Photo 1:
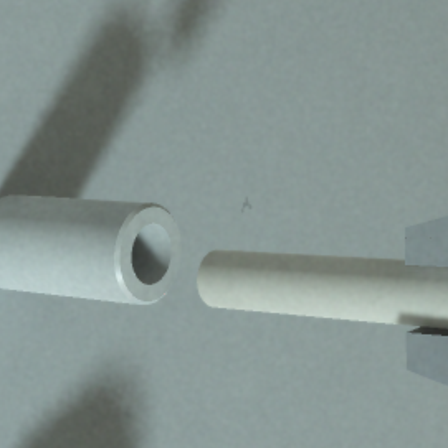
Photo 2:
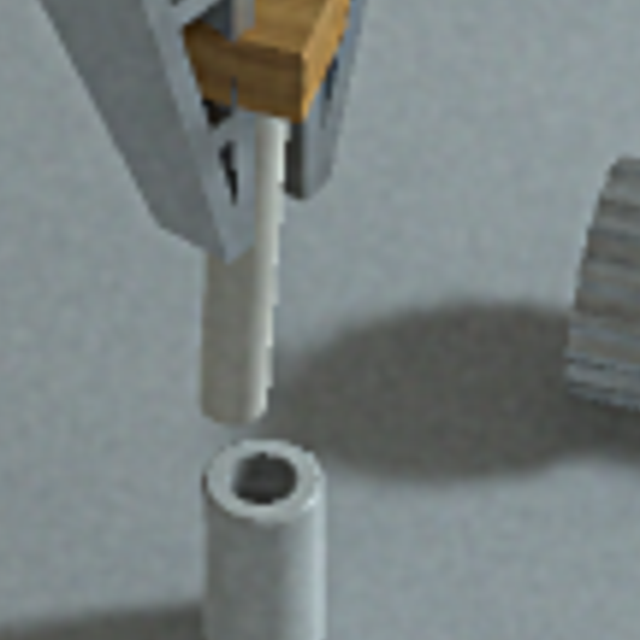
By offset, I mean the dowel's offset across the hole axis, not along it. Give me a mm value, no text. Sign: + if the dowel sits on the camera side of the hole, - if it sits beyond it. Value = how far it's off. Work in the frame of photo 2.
-6

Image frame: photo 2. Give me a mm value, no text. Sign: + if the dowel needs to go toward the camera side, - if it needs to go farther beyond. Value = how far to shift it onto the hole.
6

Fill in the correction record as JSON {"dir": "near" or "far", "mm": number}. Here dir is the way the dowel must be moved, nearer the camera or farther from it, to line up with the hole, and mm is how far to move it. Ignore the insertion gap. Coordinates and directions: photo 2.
{"dir": "near", "mm": 6}

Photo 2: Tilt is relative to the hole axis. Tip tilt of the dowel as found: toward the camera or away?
As found, the tip is tilted 5° away from the camera.

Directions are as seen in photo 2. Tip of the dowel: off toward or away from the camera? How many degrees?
Away, 5°

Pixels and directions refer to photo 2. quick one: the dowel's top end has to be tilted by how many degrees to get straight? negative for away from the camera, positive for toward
-5°

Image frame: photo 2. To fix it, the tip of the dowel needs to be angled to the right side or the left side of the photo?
It needs to be angled to the right side.

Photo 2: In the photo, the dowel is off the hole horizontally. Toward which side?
The left side
